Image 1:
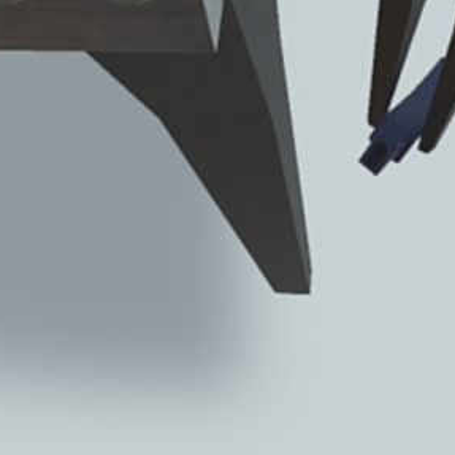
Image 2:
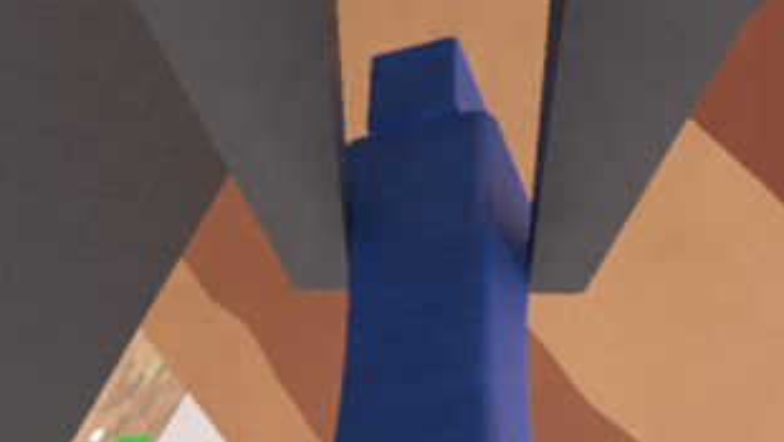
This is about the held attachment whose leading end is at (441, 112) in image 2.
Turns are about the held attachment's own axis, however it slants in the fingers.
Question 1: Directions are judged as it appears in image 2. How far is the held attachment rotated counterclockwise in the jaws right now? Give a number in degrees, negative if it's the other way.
19

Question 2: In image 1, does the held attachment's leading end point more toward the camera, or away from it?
toward
